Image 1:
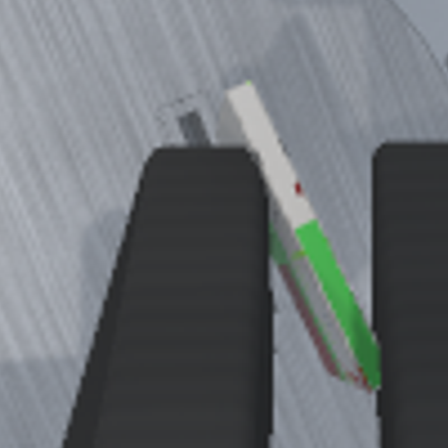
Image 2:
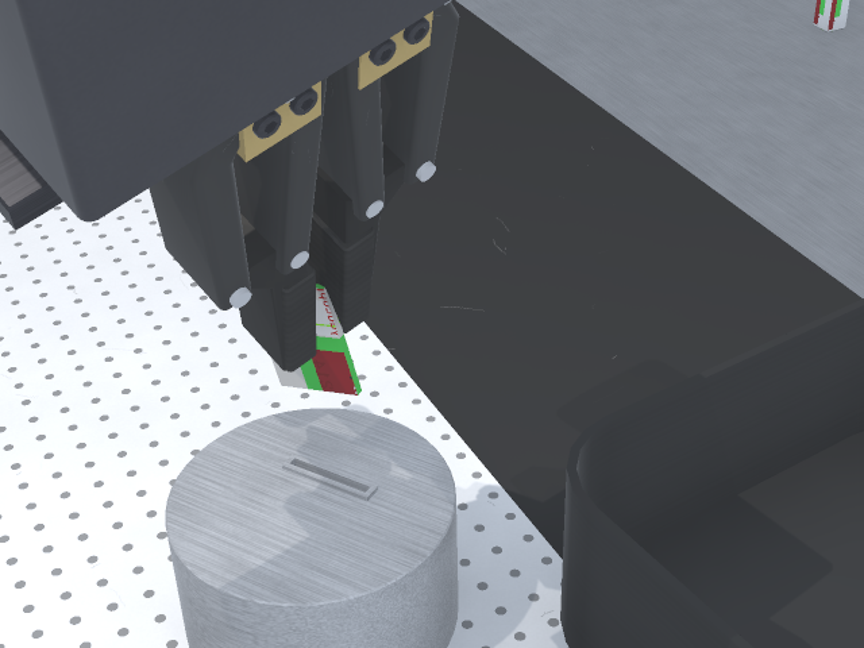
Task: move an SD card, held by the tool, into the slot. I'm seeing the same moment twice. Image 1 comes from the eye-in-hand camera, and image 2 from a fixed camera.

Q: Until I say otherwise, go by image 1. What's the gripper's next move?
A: Tilt the SD card's rear end 7.7° to the right and 9.1° toward the bottom of the picture, pivoting on its leading end. Roll it 2.5° clockwise, as seen from its rear end. Then push it straight in.
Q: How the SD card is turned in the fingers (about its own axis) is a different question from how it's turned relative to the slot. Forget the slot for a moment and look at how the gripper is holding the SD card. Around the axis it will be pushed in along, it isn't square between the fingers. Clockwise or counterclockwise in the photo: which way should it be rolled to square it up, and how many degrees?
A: clockwise, 24.5 degrees
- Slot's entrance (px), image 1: (228, 216)
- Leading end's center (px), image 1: (281, 249)
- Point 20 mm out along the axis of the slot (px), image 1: (263, 237)
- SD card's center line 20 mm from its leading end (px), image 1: (297, 241)
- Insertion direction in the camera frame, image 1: [-0.25, -0.08, 0.96]
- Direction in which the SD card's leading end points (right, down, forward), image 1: [-0.12, 0.08, 0.99]
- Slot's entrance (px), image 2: (329, 475)
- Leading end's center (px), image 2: (321, 388)
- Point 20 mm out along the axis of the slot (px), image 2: (324, 416)
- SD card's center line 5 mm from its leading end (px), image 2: (315, 372)
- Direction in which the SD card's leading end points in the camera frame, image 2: [0.23, 0.82, 0.52]
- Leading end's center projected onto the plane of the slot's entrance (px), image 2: (329, 475)
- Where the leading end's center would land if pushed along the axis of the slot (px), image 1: (227, 216)
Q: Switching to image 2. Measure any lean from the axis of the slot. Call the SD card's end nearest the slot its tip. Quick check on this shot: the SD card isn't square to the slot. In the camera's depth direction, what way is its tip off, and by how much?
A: Toward the camera, 3.9°
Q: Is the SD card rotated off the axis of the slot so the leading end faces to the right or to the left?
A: Right
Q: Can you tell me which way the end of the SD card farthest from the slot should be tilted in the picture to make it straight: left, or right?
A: Right
